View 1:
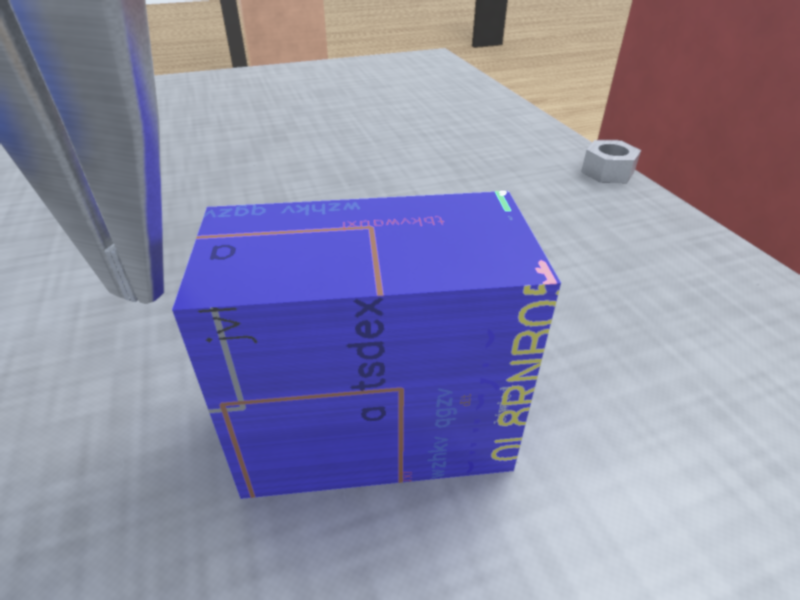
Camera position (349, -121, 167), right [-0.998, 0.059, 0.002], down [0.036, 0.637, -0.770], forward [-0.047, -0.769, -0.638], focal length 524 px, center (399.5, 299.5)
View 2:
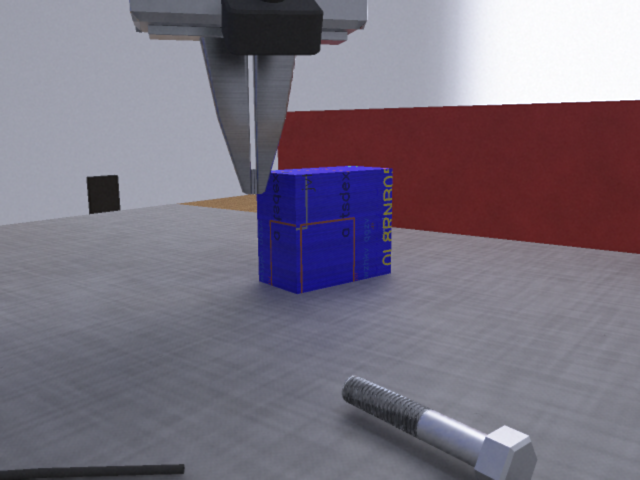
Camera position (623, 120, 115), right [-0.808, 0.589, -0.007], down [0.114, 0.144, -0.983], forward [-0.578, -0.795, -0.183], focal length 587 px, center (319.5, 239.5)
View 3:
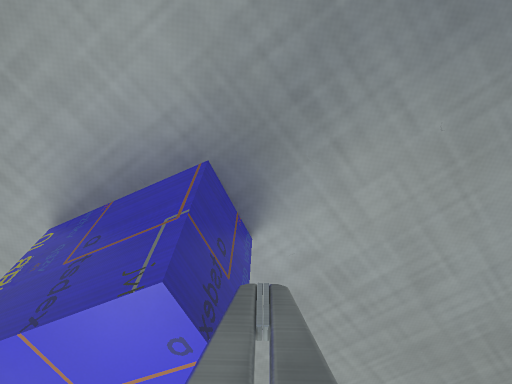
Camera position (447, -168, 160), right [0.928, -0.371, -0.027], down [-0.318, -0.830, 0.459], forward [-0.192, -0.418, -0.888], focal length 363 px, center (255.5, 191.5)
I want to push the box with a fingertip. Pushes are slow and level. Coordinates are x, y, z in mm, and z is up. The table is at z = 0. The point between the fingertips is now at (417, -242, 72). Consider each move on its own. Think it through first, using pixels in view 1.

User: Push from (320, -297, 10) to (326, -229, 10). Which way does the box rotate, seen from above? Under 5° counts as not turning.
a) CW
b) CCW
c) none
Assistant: Center of mass: (371, 348)
Path: (439, 318) to (445, 447)
Looking along the push, its line passes 26 mm left of the center of mass.
Pushing on the left turns it clockwise.
Answer: a

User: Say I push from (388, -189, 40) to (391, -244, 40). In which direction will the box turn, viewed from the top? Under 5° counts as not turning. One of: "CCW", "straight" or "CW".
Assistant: Center of mass: (371, 348)
Path: (228, 522) to (251, 364)
Looking along the push, its line passes 40 mm left of the center of mass.
Pushing on the left turns it clockwise.
Answer: CW

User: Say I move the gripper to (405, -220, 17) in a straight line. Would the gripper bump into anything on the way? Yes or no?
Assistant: Path of the gripper's tip: (138, 295) to (207, 467)
Height above the table: 72 mm to 17 mm
After 16 mm, a finger hits the box at (183, 276).
Answer: Yes
